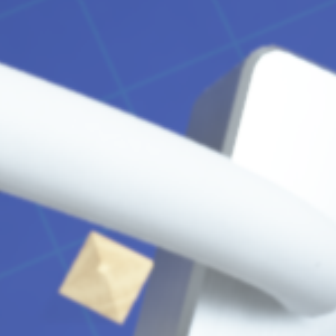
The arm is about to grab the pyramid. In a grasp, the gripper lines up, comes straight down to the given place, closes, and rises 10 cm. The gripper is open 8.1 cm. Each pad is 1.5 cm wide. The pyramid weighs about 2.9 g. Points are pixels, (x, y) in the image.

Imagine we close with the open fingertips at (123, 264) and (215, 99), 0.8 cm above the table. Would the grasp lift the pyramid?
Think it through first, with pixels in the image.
Way in: a finger hits the pyramid at (98, 268).
Answer: No
